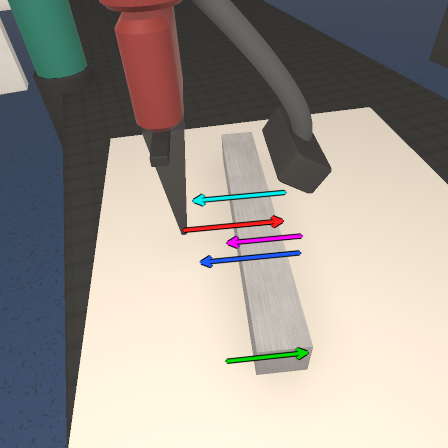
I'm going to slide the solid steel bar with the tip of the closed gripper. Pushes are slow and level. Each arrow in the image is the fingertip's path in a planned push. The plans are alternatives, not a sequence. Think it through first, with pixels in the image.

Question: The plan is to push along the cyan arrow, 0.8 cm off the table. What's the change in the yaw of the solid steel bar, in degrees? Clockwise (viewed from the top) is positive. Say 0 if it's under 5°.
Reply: Center of mass: (253, 221)
Path: (284, 192) to (195, 200)
Looking along the push, its line passes 4.3 cm right of the center of mass.
Pushing on the right turns it counterclockwise.
Answer: -30

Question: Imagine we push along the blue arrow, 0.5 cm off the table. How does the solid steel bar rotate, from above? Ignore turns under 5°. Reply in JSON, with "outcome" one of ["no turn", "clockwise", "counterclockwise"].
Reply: Center of mass: (253, 221)
Path: (299, 252) to (202, 262)
Looking along the push, its line passes 3.0 cm left of the center of mass.
Pushing on the left turns it clockwise.
Answer: {"outcome": "clockwise"}
